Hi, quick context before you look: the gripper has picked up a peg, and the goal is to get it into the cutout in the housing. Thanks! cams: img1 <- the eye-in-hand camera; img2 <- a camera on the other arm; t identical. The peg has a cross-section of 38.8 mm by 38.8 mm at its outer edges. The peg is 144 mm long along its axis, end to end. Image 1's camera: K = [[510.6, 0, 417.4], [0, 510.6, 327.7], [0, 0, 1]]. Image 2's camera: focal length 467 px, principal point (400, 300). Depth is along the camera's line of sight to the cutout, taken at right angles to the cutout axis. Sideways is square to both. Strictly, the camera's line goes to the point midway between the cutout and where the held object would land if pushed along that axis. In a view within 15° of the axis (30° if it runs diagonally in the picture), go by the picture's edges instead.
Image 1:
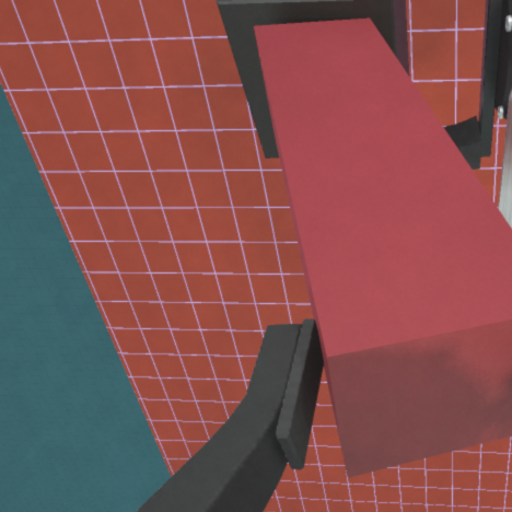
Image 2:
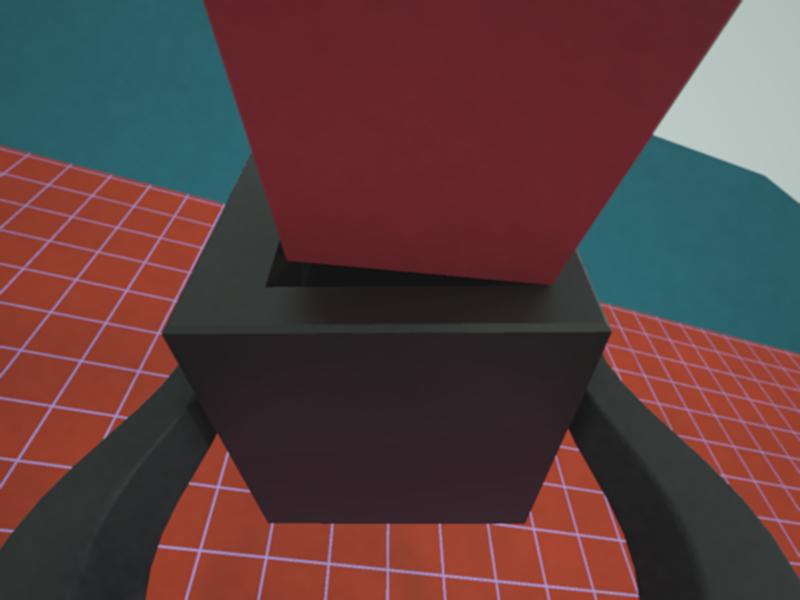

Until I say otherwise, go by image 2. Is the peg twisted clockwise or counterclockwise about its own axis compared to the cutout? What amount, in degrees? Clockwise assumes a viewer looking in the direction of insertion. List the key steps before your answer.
Across its tip, its midline runs from (309, 161) to (543, 182)
Matched to the cutout, that would run from (308, 167) to (543, 176)
So it's rolled about 4° clockwise
=> 4° clockwise
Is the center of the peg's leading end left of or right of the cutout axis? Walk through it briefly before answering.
Tip at (426, 172), cutout at (398, 211)
Gap along the axis ≈ 7.6 mm
Pushed straight in, it lands at (425, 210)
Its miss has a component of 26.9 px right
Scale that way ≈ 5.66 px/mm
Offset = 26.9 / 5.66 = 4.8 mm
=> right
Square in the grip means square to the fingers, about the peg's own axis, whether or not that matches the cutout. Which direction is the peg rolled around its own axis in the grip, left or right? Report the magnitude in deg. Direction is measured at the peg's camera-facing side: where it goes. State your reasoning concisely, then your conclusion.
Across its tip, its midline runs from (309, 161) to (543, 182)
Square in the fingers, that would run from (308, 166) to (543, 177)
So it's rolled about 4° left
=> 4° left
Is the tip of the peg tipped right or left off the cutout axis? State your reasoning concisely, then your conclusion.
Tip at (426, 172)
20 mm back along its center line: (441, 61)
If it were straight, that would be at (430, 38)
The difference has a component of 9.5 px right
At about 7.64 px/mm, that's 9.5 / 7.64 = 1.2 mm
Its tail end leans asin(1.2 / 20) = 3° that way, so its tip points left
=> left
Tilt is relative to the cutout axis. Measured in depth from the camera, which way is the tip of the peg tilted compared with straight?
Away from the camera
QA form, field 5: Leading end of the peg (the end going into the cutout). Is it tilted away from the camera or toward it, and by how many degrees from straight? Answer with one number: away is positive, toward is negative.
18°
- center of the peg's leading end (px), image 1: (319, 81)
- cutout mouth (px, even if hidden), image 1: (325, 84)
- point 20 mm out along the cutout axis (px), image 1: (317, 112)
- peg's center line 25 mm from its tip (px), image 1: (331, 112)
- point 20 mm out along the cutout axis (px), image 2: (396, 95)
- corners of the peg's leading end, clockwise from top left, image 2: (327, 82), (537, 102), (552, 284), (286, 260)
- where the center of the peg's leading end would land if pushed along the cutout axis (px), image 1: (322, 71)
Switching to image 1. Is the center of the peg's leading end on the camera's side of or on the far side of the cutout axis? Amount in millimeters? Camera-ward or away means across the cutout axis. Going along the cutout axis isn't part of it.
4.3 mm to the camera's side
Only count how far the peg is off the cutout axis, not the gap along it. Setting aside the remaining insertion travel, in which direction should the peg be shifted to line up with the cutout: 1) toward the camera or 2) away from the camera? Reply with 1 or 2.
2
